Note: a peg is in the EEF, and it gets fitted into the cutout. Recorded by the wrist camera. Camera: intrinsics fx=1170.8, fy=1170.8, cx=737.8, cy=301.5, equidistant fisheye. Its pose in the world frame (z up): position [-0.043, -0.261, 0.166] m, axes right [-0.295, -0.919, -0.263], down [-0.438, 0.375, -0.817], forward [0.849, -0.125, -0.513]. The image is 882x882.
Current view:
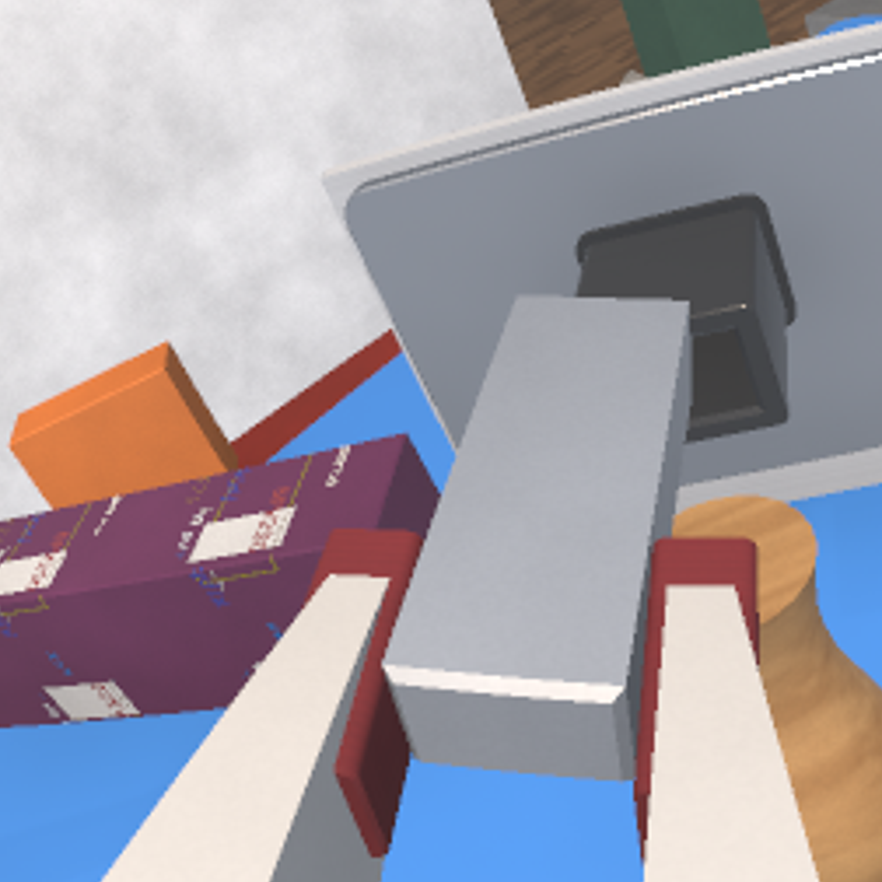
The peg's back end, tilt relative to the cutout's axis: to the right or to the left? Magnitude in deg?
2° left
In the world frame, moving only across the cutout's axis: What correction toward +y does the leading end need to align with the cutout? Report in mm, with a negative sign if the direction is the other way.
-1.1
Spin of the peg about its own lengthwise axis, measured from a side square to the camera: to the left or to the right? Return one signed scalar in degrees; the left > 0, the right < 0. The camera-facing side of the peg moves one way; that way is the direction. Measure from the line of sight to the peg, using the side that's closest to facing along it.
15
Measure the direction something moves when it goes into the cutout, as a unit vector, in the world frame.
[0.95, -0.32, 0.00]
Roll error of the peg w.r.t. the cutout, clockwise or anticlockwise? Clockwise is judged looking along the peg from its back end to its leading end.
Clockwise
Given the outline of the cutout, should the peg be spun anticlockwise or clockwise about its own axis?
Anticlockwise
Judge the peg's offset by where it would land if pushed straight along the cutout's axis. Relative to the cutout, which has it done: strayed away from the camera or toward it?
toward
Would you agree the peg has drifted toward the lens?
Yes
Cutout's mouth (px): [676, 386]
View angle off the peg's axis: 37°
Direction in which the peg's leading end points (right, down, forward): [0.06, -0.55, 0.83]
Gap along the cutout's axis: 20.4 mm
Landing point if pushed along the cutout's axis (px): [622, 264]
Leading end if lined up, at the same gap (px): [667, 468]
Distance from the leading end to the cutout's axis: 23.8 mm
